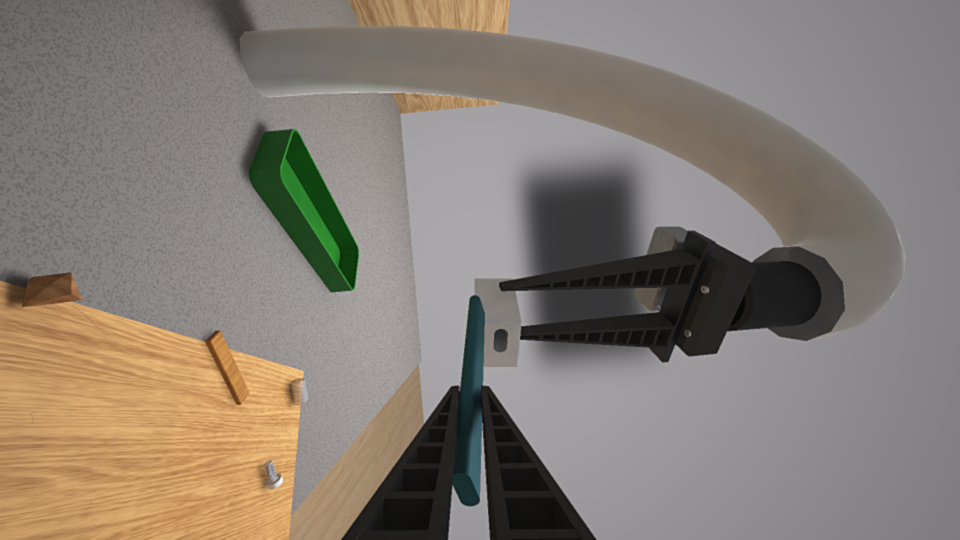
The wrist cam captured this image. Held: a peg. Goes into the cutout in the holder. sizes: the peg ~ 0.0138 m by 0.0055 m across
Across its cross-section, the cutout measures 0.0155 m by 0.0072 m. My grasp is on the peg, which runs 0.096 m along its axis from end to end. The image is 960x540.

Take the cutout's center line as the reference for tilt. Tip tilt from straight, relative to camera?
3° away from the camera.
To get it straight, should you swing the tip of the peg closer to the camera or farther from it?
closer
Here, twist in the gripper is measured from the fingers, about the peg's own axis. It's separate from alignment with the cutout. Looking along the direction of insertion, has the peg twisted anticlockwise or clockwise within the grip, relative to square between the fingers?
anticlockwise
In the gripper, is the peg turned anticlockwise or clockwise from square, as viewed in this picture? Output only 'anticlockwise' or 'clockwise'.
anticlockwise
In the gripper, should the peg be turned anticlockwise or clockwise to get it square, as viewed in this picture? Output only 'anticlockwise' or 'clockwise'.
clockwise
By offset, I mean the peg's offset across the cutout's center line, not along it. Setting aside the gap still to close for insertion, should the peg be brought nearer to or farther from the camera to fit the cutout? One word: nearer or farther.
farther
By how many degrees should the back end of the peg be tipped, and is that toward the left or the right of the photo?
2°, toward the right.
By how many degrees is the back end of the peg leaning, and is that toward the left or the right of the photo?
2°, toward the left.
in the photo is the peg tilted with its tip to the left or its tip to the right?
right
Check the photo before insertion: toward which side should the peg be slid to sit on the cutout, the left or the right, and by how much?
The right, 10.8 mm
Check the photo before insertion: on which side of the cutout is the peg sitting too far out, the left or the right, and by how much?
The left, 10.8 mm
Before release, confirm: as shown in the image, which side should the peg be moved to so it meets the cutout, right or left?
Right
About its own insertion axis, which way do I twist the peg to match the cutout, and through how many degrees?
Clockwise, through 17 degrees.
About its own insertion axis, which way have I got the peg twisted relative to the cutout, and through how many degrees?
Counterclockwise, through 17 degrees.
